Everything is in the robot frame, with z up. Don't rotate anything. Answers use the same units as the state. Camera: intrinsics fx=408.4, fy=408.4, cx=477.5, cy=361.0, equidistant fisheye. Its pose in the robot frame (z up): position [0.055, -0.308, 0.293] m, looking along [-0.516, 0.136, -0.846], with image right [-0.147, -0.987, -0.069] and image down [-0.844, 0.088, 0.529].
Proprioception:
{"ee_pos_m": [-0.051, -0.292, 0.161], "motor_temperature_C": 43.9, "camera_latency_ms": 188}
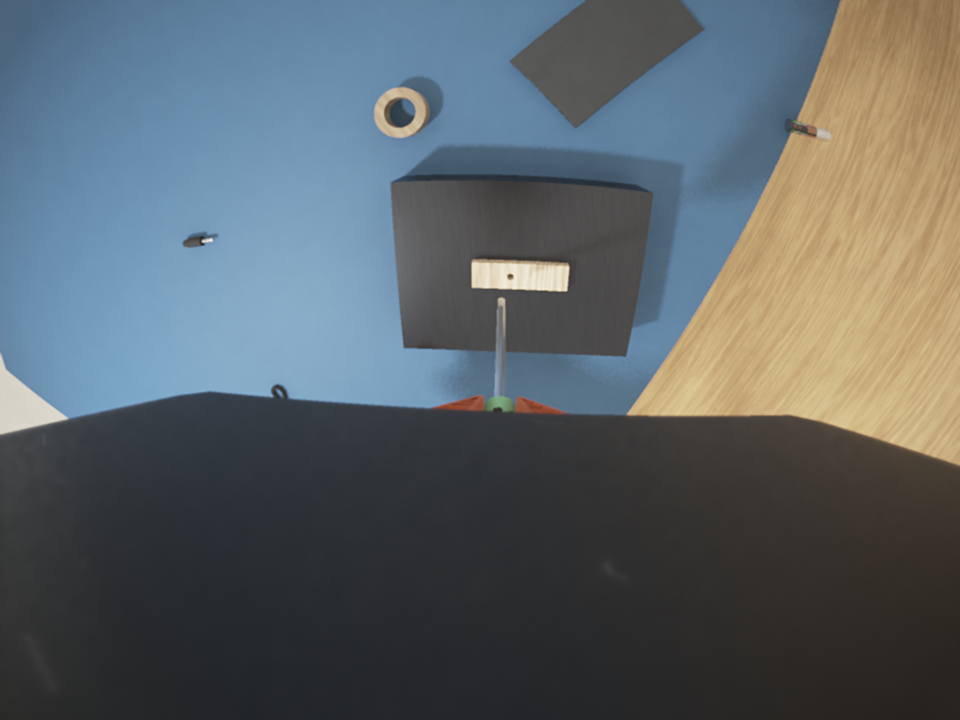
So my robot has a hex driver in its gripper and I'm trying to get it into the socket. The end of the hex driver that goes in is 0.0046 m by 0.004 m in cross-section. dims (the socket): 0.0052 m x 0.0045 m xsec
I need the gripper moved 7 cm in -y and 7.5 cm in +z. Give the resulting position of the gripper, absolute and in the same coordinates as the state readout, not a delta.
[-0.051, -0.362, 0.236]
